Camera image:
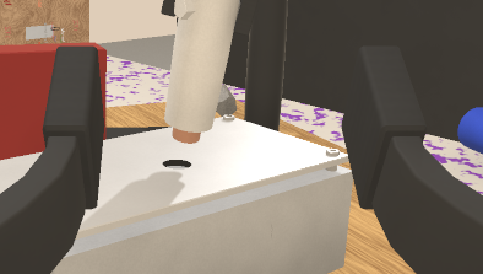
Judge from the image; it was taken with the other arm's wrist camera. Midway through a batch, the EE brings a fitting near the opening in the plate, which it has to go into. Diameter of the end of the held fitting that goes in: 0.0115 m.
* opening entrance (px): (177, 164)
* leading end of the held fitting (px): (185, 137)
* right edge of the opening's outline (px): (191, 164)
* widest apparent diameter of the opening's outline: 29 px
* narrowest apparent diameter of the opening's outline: 9 px
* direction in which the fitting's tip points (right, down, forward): [-0.15, 0.91, 0.39]
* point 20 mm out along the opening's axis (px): (178, 116)
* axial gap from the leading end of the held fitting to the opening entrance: 10.3 mm
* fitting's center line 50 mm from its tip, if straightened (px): (190, 13)
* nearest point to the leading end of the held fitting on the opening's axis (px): (177, 139)
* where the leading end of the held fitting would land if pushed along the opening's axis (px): (184, 161)

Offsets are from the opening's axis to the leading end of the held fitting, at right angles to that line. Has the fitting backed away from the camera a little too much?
Yes

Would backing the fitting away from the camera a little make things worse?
Yes

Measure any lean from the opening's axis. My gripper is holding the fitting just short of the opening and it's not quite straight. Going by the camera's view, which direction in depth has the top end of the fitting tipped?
Toward the camera

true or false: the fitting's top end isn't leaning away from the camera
true

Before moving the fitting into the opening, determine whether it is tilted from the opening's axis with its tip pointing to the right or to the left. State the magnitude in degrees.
left, 7°

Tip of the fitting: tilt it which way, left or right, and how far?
7° to the right

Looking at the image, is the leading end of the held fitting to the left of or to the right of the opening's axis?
right

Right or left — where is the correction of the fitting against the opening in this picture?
Left
